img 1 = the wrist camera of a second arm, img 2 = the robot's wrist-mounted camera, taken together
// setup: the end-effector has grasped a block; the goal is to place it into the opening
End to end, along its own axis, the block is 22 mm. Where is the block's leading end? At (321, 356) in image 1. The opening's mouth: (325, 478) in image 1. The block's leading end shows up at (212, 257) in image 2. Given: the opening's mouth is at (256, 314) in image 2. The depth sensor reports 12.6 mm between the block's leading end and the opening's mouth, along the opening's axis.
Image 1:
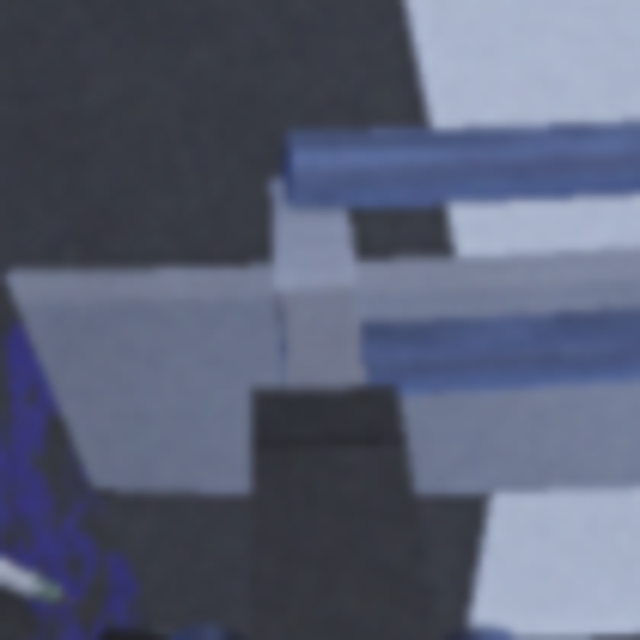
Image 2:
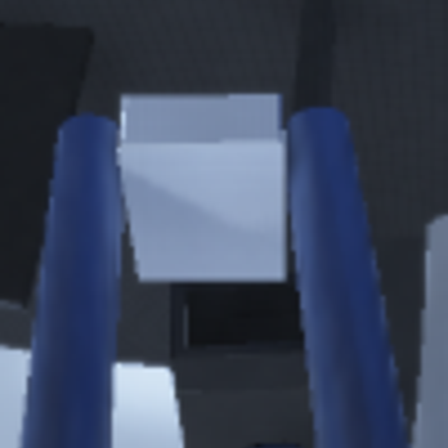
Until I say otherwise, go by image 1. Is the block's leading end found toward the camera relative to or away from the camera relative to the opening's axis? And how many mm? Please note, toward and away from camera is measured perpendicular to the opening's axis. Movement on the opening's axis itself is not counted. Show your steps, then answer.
Image 1: leading end at (321, 356), opening at (325, 478)
Image 2: leading end at (212, 257), opening at (256, 314)
Let g be the gap along the axis, d the offset away from image 1's camera, and s the offset to the right in image 1
s ≈ 0.4 mm
In image 1 it looks 11.3 mm out along the axis: 0.62 g - 0.78 d = 11.3
In image 2 it looks -4.4 mm across the axis (right is positive): 1.0 d - 0.02 s = -4.4
Solving: g = 12.7 mm, d = -4.4 mm
So: toward, 4.4 mm
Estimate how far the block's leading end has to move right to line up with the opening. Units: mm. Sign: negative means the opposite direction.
-0.4
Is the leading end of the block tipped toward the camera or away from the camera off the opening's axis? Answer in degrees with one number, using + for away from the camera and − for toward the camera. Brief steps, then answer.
Leading end at (321, 356)
20 mm back along its center line: (312, 250)
If it were straight, that would be at (312, 250)
The difference has a component of 0.0 px toward the camera
At about 8.35 px/mm, that's 0.0 / 8.35 = 0.0 mm
Its back end leans asin(0.0 / 20) = 0° that way
So: 0
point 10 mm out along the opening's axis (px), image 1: (320, 411)
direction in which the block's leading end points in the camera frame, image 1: [0.04, 0.32, -0.95]
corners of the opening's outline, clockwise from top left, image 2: (185, 290), (323, 280), (331, 336), (185, 346)
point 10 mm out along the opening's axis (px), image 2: (254, 266)
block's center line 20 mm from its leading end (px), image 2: (202, 135)
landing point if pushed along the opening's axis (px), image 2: (218, 318)
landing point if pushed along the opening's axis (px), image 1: (327, 438)
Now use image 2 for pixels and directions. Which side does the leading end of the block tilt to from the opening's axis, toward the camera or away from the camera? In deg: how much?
0 degrees
